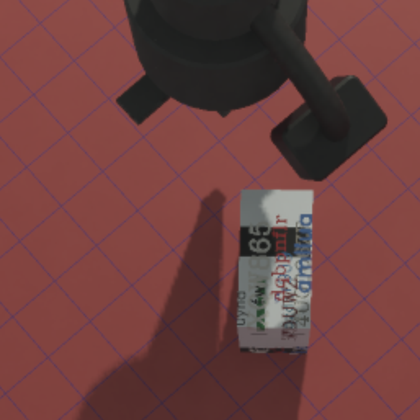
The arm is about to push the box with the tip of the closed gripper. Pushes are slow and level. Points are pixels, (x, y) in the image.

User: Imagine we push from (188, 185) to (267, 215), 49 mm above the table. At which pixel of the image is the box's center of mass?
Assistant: (275, 274)

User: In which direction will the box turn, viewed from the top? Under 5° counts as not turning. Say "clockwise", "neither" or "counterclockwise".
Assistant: clockwise
